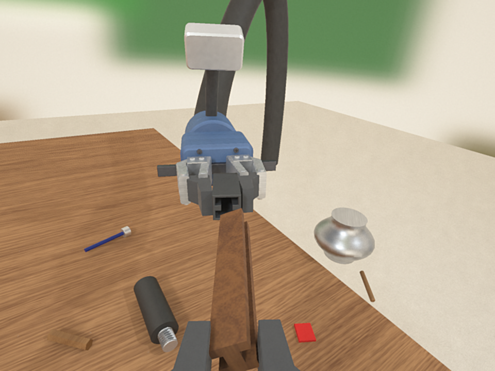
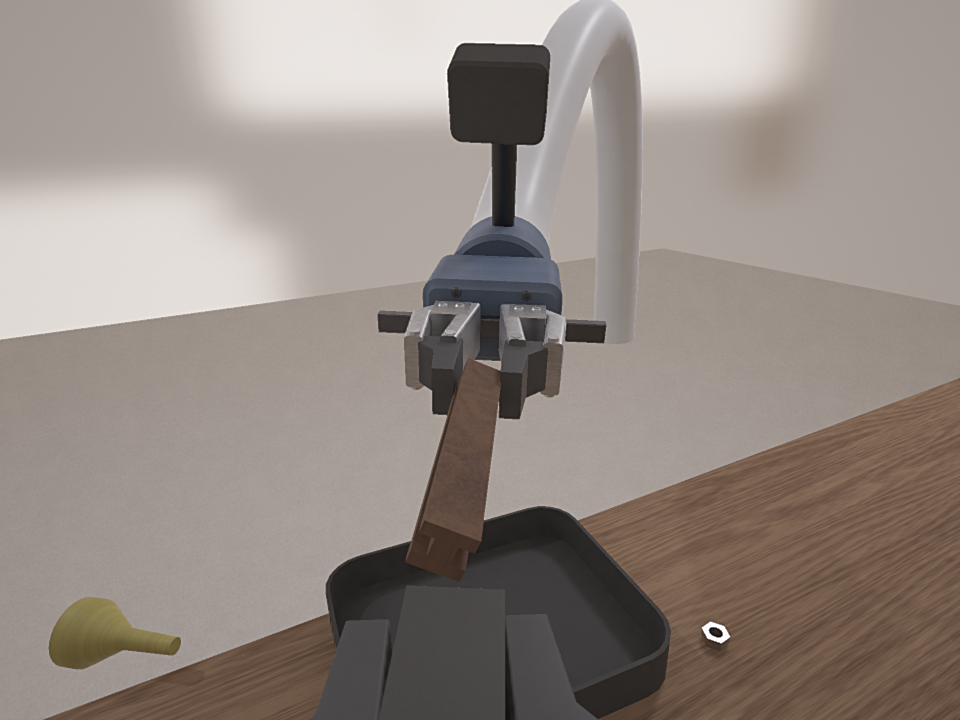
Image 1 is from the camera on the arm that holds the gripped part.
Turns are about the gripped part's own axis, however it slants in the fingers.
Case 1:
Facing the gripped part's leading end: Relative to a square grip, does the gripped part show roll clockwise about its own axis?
yes
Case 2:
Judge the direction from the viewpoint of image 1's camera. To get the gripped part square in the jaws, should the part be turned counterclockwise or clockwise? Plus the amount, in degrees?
clockwise, 21°
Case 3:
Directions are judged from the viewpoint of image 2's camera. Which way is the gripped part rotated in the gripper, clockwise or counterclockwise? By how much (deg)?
clockwise, 21°
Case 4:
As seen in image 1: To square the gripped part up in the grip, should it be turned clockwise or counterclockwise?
clockwise
